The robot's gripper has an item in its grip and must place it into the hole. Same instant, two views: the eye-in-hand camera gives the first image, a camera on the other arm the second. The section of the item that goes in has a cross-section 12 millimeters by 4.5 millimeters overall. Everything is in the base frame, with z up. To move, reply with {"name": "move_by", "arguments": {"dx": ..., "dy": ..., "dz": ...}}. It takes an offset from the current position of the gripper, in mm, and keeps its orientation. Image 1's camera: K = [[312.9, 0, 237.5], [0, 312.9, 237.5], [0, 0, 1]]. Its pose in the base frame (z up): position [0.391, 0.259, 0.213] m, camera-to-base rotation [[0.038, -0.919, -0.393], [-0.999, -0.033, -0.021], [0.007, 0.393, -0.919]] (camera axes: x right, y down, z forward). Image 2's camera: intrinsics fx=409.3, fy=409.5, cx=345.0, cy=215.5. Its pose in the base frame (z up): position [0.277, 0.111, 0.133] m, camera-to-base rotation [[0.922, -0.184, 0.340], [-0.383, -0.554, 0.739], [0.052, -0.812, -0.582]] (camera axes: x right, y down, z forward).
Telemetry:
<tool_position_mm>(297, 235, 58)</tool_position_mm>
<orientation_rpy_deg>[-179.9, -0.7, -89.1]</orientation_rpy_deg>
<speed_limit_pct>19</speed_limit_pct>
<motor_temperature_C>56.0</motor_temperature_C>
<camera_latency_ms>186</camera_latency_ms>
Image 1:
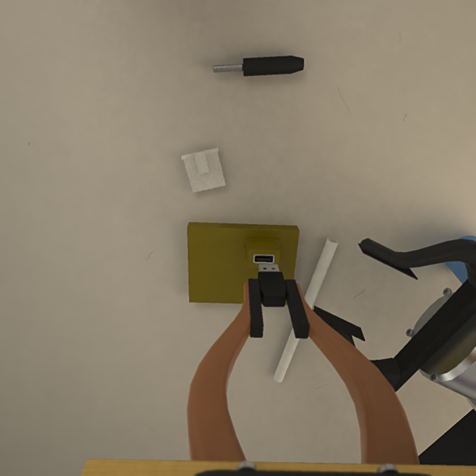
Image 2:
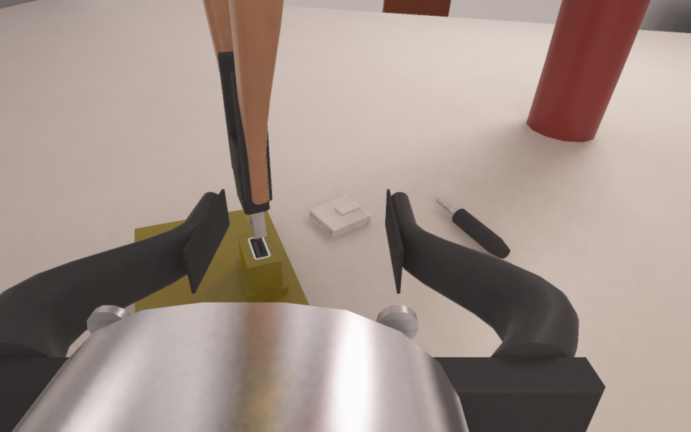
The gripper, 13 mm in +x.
{"name": "move_by", "arguments": {"dx": 13, "dy": 0, "dz": 0}}
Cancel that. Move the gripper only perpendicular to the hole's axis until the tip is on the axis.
{"name": "move_by", "arguments": {"dx": 0, "dy": 2, "dz": 0}}
